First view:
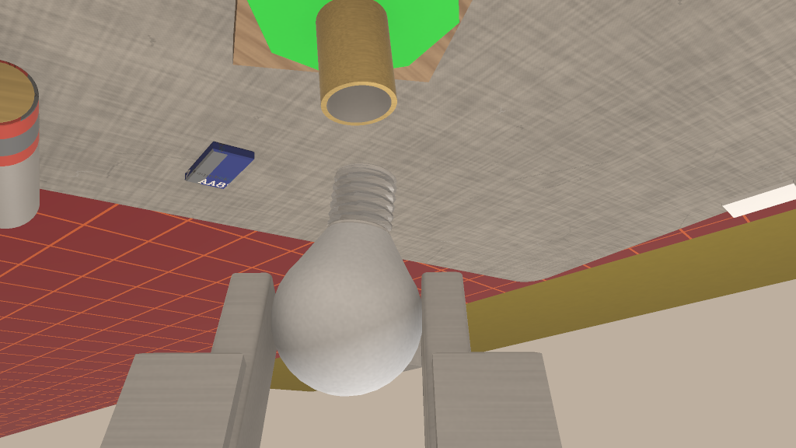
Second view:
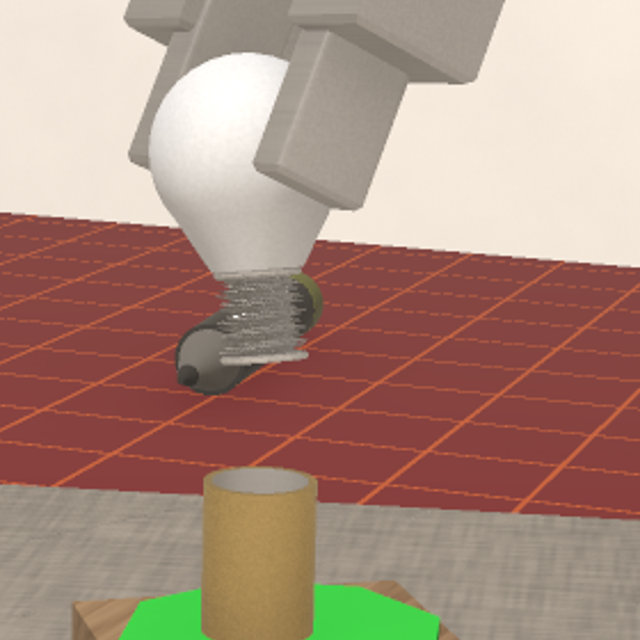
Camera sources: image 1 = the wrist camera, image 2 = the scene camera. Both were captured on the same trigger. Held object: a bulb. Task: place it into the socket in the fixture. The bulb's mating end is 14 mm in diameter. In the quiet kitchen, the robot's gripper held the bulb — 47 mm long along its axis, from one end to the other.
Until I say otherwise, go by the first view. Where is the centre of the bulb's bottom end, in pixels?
(366, 176)

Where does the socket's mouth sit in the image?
(359, 104)

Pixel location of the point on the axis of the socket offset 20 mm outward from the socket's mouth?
(366, 182)

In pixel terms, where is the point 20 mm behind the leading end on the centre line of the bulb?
(355, 262)

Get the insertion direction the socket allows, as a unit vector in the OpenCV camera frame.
[-0.09, -0.92, 0.38]

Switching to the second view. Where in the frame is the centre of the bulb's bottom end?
(264, 361)

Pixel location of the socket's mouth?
(260, 480)

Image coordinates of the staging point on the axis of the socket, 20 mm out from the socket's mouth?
(263, 353)

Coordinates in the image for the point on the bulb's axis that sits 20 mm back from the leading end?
(254, 230)

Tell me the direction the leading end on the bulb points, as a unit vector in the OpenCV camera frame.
[0.07, 0.99, 0.07]

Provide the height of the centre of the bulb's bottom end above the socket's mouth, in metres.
0.0189

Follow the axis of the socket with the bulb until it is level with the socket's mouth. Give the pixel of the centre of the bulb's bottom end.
(262, 480)

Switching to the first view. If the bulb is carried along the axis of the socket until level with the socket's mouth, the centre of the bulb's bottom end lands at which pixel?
(359, 104)

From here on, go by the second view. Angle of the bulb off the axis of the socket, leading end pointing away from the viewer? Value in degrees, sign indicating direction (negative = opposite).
-10

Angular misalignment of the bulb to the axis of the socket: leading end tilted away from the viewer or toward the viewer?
Toward

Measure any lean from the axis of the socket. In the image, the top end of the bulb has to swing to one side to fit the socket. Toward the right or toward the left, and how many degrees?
Toward the right, 6°
